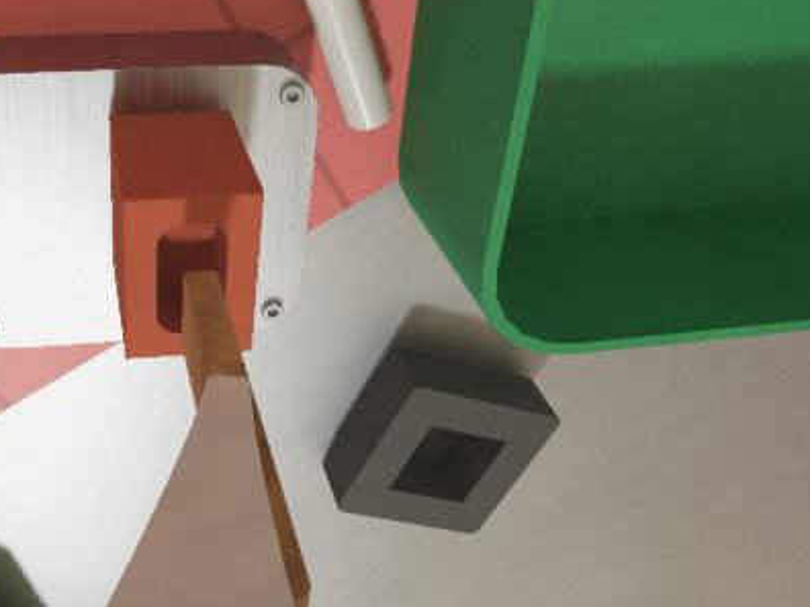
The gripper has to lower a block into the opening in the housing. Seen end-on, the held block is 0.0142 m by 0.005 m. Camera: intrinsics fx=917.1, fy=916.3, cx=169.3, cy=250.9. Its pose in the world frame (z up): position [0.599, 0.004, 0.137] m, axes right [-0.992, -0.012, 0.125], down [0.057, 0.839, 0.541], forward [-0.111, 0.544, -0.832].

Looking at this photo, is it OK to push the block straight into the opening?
Yes. It's lined up and straight, so guide it straight in.
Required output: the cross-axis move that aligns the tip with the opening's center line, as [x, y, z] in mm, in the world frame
[0.0, 0.0, 0.0]
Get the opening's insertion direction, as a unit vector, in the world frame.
[0.00, 0.00, -1.00]
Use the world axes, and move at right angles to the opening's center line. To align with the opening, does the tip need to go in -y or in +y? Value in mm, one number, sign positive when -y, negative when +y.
0.0
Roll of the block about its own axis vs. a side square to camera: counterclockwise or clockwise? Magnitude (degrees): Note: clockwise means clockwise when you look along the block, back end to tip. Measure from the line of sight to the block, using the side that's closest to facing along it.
Clockwise, 13°
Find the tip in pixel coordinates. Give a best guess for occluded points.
[198, 306]
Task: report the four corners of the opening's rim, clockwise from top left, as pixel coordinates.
[156, 226], [229, 222], [223, 330], [156, 334]
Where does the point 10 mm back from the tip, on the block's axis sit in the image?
[209, 349]
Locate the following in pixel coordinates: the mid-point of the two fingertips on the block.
[225, 429]
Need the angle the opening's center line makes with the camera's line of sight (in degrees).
36°
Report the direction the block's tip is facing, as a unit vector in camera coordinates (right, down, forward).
[-0.12, -0.54, 0.83]
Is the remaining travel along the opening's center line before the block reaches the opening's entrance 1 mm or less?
No
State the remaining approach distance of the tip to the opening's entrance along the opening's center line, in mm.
6.8 mm
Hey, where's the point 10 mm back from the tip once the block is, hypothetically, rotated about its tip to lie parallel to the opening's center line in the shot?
[209, 349]
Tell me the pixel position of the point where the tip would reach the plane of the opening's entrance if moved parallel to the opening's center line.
[191, 280]
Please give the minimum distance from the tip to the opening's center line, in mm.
0.0 mm
